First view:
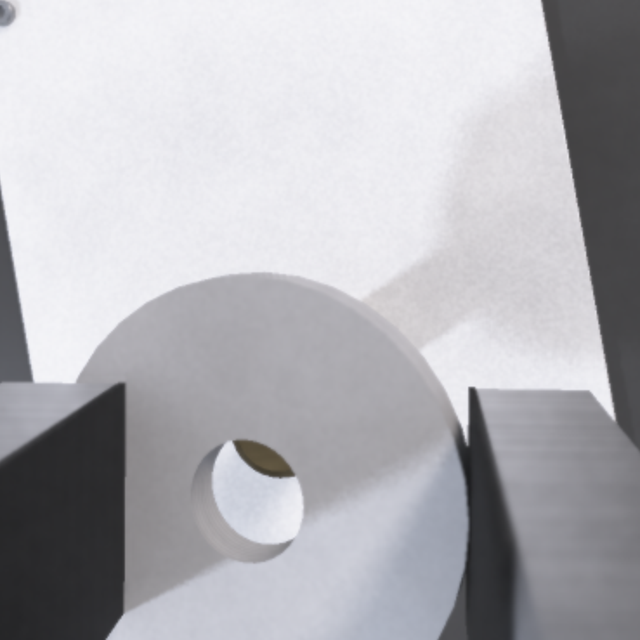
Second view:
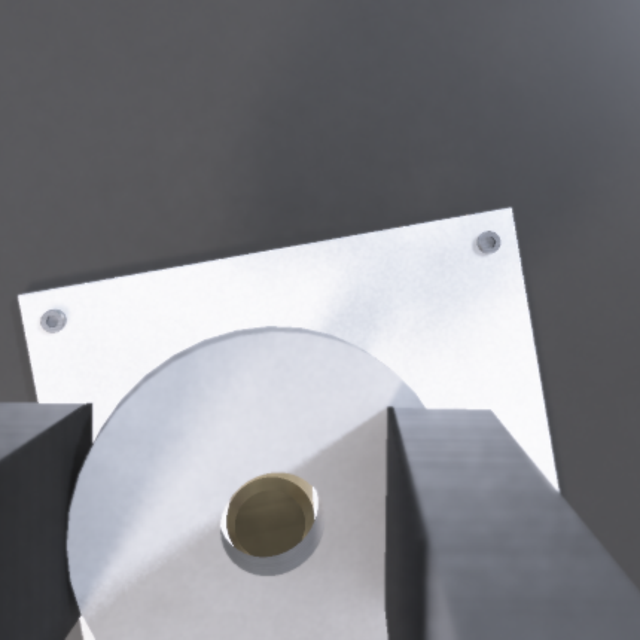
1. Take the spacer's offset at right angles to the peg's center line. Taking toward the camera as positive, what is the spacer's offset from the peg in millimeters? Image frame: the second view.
4.2 mm
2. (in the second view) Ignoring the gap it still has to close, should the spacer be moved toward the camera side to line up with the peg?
No
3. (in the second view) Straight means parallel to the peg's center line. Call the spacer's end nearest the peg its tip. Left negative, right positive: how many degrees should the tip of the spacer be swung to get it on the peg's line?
9°
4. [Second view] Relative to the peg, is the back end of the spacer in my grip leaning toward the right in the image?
Yes
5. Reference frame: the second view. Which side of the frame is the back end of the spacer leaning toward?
Right
